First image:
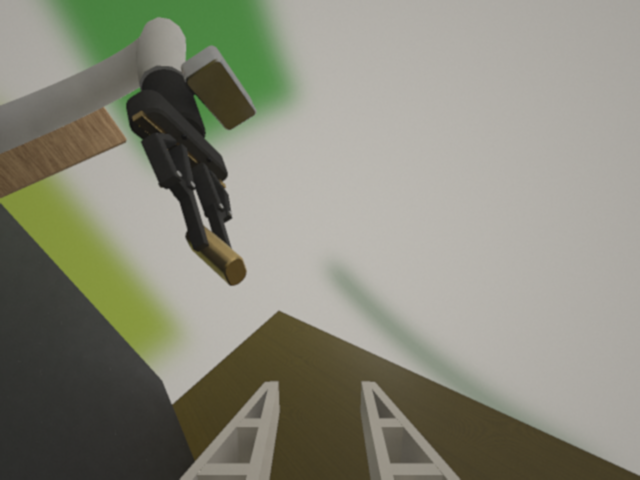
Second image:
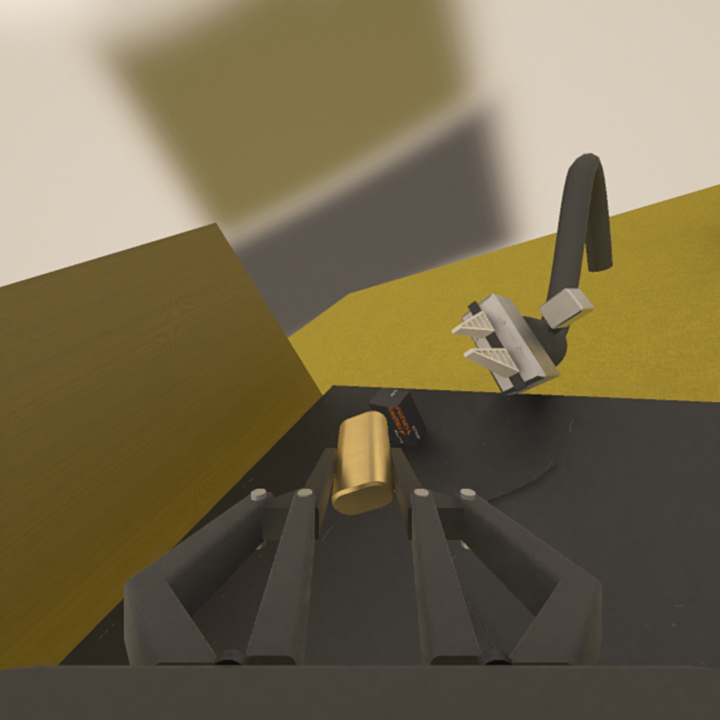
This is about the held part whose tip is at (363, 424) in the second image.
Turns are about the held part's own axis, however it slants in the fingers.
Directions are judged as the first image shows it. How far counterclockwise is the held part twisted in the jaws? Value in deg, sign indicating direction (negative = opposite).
-25

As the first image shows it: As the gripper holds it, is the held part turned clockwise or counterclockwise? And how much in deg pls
clockwise, 25°
